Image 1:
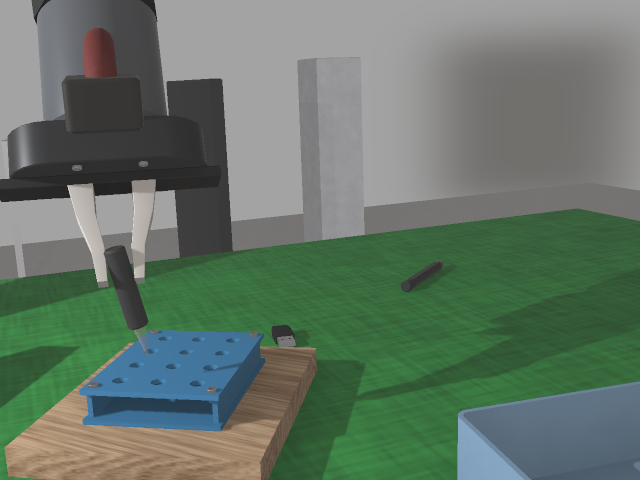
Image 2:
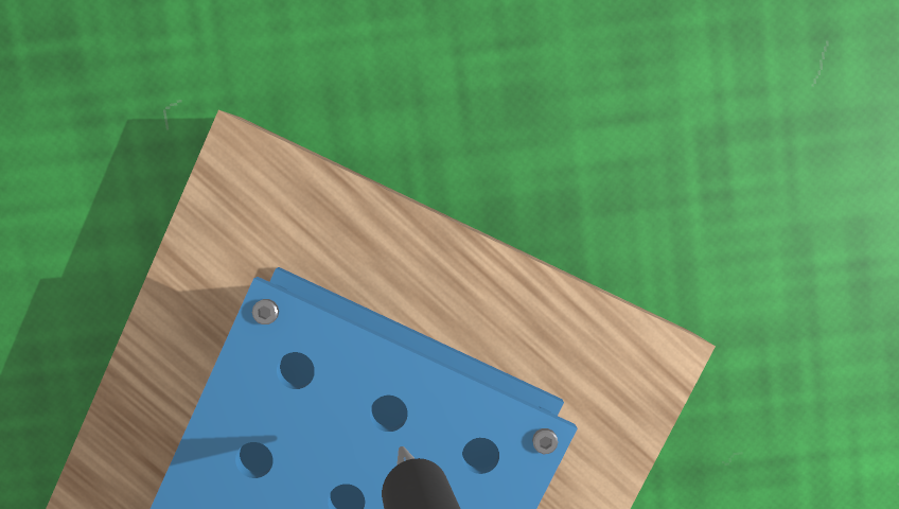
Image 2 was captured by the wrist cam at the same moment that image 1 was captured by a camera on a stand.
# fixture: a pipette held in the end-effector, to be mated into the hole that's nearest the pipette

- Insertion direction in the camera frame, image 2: [0.00, -0.10, 1.00]
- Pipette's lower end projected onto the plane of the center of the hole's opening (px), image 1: [150, 381]
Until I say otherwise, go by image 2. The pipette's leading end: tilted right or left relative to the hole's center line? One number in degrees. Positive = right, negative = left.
-11
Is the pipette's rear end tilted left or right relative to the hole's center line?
Right
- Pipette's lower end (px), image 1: [147, 354]
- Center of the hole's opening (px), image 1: [158, 381]
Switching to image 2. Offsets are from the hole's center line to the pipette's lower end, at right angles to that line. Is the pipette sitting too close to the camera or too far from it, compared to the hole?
Too far
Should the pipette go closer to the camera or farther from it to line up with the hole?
Closer
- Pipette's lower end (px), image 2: [401, 449]
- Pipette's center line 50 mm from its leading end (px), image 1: [121, 271]
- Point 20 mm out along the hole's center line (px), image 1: [155, 347]
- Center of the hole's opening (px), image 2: [388, 413]
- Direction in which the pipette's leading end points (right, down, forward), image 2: [-0.20, -0.08, 0.98]
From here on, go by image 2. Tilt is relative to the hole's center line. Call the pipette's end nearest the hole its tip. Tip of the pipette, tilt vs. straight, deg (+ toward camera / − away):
-4°
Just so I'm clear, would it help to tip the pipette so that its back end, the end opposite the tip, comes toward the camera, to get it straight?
No
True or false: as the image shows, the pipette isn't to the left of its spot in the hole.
True
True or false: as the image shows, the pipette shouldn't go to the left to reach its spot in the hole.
False
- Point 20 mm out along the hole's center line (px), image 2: [378, 449]
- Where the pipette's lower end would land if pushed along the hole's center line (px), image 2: [407, 420]
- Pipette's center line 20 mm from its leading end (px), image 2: [416, 494]
